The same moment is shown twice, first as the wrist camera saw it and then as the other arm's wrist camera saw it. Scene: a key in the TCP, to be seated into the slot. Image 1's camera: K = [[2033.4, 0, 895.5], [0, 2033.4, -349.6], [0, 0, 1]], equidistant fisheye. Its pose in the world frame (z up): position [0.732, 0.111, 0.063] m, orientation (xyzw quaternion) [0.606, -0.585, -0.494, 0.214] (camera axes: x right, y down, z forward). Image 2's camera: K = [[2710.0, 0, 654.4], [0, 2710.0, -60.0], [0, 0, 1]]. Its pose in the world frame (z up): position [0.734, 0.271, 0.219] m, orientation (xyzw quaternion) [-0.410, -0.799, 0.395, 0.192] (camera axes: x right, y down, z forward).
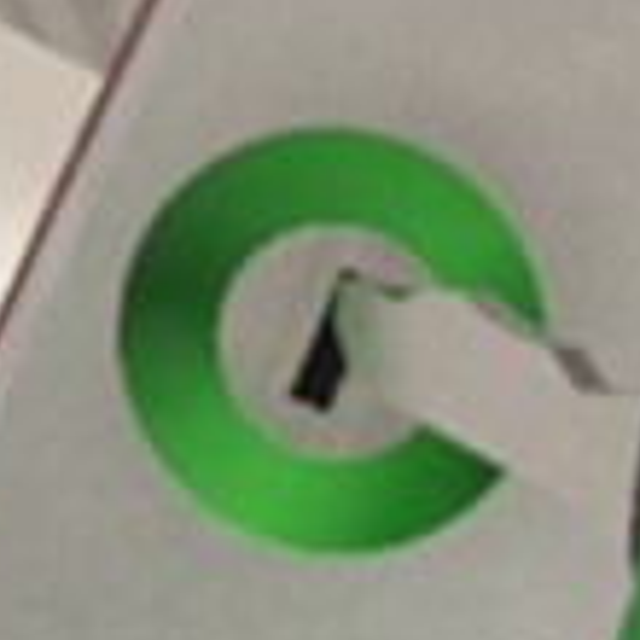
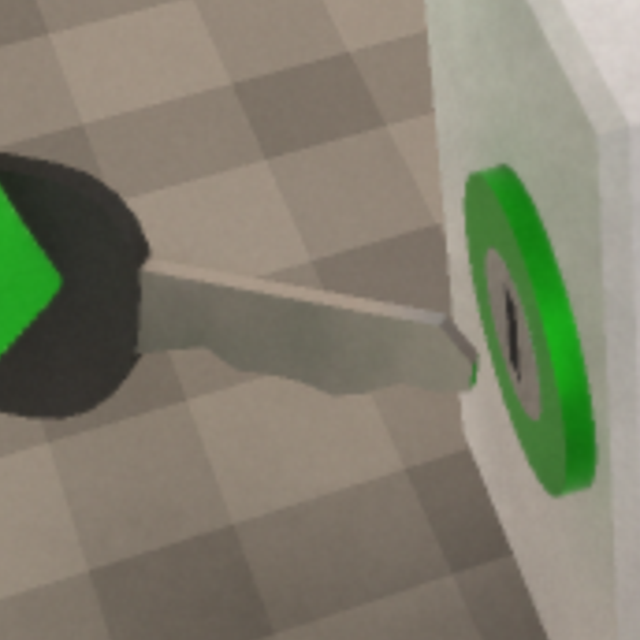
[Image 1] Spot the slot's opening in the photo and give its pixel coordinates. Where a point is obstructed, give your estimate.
[335, 341]
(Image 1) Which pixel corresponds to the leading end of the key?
[353, 298]
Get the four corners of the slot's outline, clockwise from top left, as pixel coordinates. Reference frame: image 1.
[342, 266], [385, 286], [328, 416], [285, 397]
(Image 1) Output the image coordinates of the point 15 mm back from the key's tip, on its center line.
[506, 379]
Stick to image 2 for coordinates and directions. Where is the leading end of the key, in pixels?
[474, 373]
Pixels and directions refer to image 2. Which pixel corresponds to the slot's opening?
[513, 334]
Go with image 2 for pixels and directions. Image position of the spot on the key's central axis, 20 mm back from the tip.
[235, 327]
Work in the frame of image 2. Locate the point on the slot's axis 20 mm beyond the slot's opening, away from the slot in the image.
[268, 400]
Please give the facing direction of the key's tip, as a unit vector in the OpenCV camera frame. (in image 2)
[0.98, 0.16, -0.13]
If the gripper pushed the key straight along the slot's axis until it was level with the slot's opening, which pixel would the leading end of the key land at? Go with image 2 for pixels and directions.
[516, 361]
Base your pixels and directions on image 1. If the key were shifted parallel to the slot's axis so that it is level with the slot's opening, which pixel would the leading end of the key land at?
[347, 297]
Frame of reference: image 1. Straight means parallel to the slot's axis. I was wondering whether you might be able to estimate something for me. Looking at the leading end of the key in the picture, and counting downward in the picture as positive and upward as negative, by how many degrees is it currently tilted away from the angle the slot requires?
-15°
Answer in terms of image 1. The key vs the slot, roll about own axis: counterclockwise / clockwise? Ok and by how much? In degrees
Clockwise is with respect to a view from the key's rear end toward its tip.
20 deg counterclockwise
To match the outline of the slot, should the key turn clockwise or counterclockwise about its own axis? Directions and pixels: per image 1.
Clockwise
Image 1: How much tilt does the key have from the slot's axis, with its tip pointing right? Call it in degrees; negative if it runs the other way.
-27
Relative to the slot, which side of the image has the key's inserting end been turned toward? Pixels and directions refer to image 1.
Left
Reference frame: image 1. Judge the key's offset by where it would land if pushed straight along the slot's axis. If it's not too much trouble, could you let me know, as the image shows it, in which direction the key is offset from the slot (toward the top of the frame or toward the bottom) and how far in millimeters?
Toward the top of the frame, 3 mm
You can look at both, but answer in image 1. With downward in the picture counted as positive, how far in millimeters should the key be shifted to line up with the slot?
+3 mm
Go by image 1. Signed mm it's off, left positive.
-1 mm
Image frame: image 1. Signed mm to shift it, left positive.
1 mm
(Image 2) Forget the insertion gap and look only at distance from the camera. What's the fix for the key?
Move it toward the camera.
